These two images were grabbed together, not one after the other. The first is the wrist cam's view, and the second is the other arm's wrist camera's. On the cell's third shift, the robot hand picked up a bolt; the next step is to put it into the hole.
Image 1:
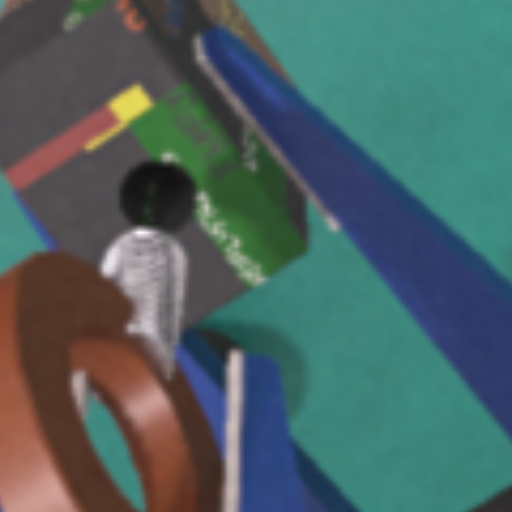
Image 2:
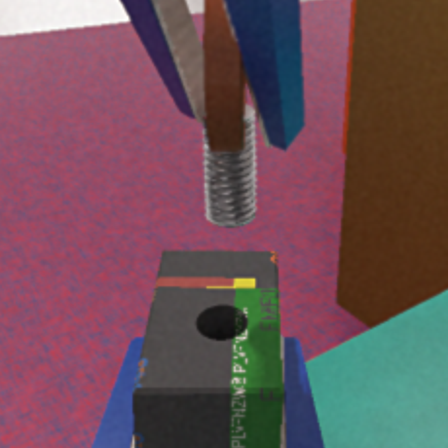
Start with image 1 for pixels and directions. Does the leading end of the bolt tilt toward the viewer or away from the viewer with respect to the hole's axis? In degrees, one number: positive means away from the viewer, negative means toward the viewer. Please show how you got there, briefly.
If it were straight, the bolt would be seen about 28° from end-on
It's seen about 28° from end-on
Its back end leans 28 - 28 = 0°
Final answer: 0
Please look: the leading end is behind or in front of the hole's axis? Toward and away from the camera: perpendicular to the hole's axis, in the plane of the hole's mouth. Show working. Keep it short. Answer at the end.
Image 1: leading end at (146, 266), hole at (159, 197)
Image 2: leading end at (231, 215), hole at (222, 322)
Let g be the gap along the axis, d the offset away from image 1's camera, and s the offset to the right in image 1
s ≈ -0.3 mm
In image 1 it looks 6.4 mm out along the axis: 0.42 g + 0.91 d = 6.4
In image 2 it looks 15.7 mm out along the axis: 0.76 g - 0.46 d - 0.45 s = 15.7
Solving: g = 19.3 mm, d = -1.9 mm
Final answer: in front
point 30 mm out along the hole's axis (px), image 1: (138, 347)
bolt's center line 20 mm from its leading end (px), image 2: (228, 96)
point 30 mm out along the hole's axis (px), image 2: (223, 158)
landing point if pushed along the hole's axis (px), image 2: (229, 315)
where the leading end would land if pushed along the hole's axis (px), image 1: (159, 179)
